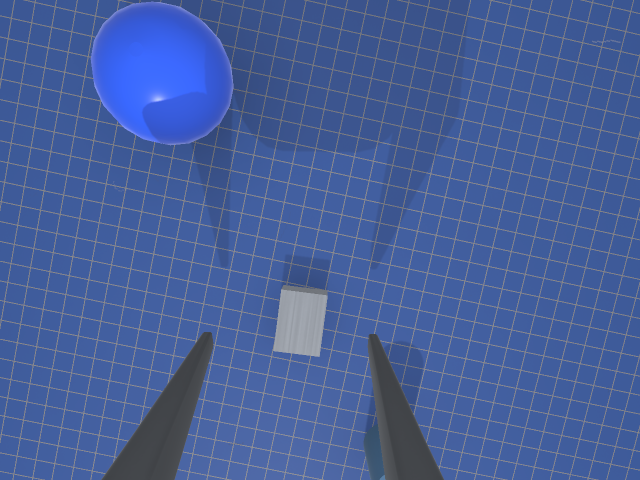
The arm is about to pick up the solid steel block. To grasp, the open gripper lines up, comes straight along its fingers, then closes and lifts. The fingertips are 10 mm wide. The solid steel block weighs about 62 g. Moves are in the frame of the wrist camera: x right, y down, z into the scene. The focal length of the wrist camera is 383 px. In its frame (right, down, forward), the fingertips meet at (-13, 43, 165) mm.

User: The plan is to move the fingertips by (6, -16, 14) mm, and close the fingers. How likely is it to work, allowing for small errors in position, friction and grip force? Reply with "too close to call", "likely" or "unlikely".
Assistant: too close to call
